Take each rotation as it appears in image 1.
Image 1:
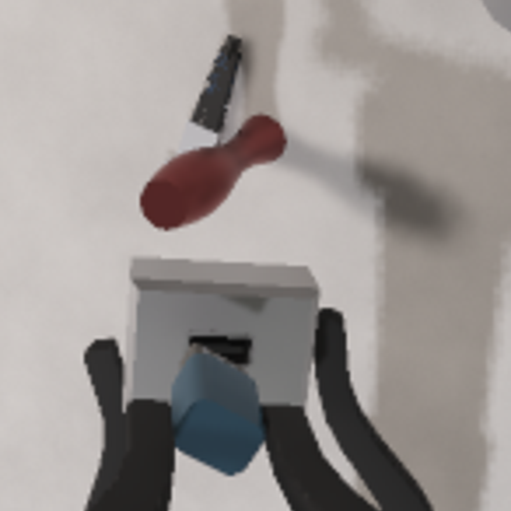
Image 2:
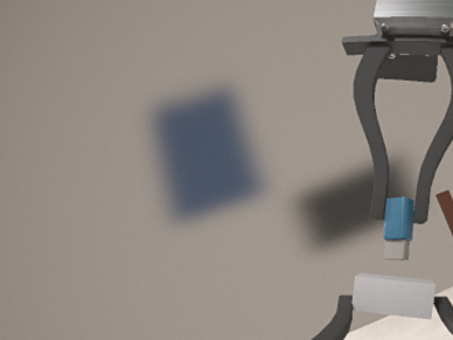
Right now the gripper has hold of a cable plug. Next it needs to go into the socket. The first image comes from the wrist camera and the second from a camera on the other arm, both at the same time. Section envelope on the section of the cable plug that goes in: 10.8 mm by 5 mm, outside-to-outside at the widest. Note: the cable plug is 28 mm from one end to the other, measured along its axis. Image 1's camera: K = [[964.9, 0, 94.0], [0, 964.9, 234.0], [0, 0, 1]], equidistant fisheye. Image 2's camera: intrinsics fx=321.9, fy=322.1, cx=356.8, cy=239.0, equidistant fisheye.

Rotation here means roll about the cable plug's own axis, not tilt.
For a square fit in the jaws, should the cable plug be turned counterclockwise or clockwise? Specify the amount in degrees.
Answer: counterclockwise, 26°
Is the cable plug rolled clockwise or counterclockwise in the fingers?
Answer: clockwise
